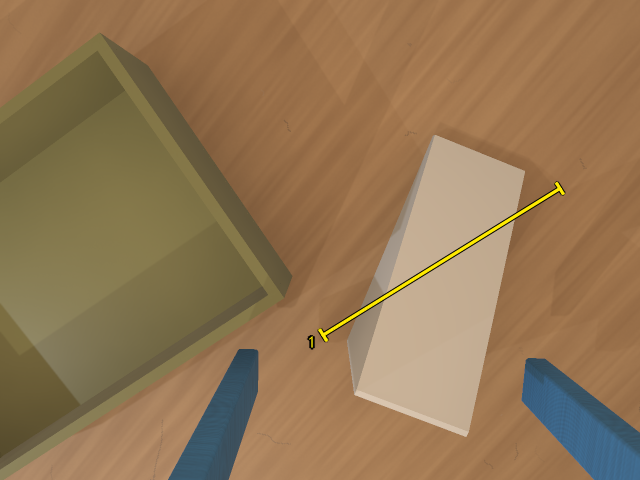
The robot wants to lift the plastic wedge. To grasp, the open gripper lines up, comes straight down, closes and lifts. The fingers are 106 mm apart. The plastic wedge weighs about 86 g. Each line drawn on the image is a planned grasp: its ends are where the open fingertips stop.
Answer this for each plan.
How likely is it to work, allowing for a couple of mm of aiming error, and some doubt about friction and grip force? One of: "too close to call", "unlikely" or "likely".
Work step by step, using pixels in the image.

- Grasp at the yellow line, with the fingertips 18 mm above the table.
Open fingertips: (323, 335) and (559, 188)
Way in: clear.
The fingers overlap it by 25 mm from their tips.
They meet a corner or a slope.
That's too steep for friction to hold.
Answer: unlikely
